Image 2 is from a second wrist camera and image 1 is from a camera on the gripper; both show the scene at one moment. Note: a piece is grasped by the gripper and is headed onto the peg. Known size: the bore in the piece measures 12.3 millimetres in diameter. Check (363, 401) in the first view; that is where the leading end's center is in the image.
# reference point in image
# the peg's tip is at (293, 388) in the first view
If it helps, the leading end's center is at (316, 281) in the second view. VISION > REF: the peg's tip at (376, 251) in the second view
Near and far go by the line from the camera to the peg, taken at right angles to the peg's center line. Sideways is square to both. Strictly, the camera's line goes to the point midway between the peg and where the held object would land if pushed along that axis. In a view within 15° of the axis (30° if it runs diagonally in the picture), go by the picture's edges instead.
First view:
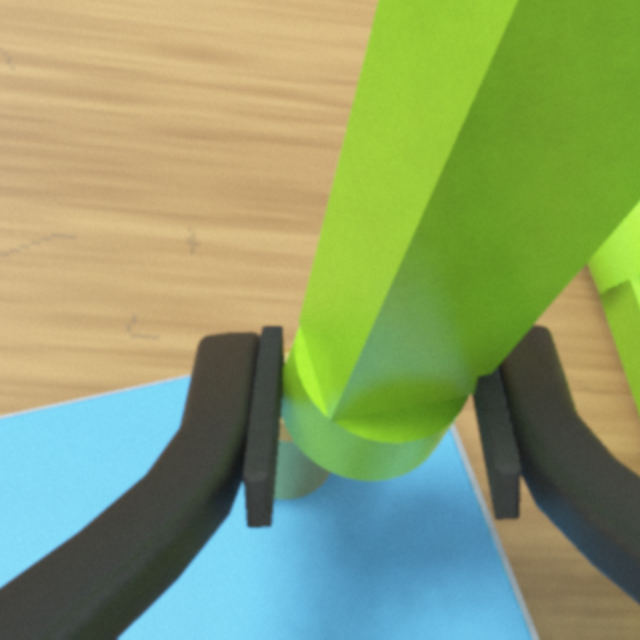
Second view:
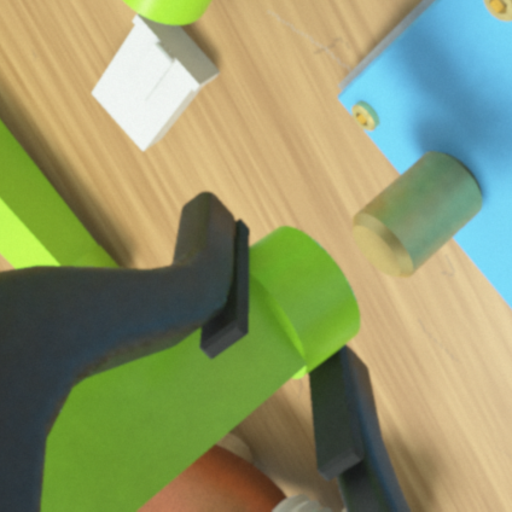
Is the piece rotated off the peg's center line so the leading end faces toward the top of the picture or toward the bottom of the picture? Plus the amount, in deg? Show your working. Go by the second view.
Leading end at (316, 281)
30 mm back along its center line: (124, 418)
If it were straight, that would be at (137, 441)
The difference has a component of 24.8 px toward the top of the picture
At about 8.52 px/mm, that's 24.8 / 8.52 = 2.9 mm
Its rear end leans asin(2.9 / 30) = 6° that way, so its leading end points toward the bottom of the picture
Answer: 6° down

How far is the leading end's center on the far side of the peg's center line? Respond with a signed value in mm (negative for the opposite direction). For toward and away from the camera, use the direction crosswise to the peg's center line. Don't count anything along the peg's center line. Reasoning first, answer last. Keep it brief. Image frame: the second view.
The second view: leading end at (316, 281), peg at (376, 251)
The first view: leading end at (363, 401), peg at (293, 388)
Let g be the gap along the axis, d the offset away from the second view's camera, and s the offset downward in the second view
s ≈ -2.3 mm
In the second view it looks 8.3 mm out along the axis: 0.93 g + 0.38 d = 8.3
In the first view it looks -0.5 mm out along the axis: 0.49 g + 0.77 d - 0.41 s = -0.5
Solving: g = 13.1 mm, d = -10.2 mm
Answer: -10.2

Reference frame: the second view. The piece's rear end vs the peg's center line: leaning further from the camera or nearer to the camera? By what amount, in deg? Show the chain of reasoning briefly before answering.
If it were straight, the piece would be seen about 72° from end-on
It's seen about 66° from end-on
Its rear end leans 72 - 66 = 6° nearer to the camera, so its leading end points further from the camera
Answer: 6° nearer
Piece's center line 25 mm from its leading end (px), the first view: (430, 272)
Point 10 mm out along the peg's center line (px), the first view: (299, 341)
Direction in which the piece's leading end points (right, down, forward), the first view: [-0.24, 0.53, 0.81]
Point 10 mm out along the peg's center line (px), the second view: (326, 295)
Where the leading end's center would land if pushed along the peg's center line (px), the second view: (386, 218)
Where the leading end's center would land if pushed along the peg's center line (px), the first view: (350, 460)

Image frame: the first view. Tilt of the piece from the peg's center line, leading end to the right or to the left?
Left

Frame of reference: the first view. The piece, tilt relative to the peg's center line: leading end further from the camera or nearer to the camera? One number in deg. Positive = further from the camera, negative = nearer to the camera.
2
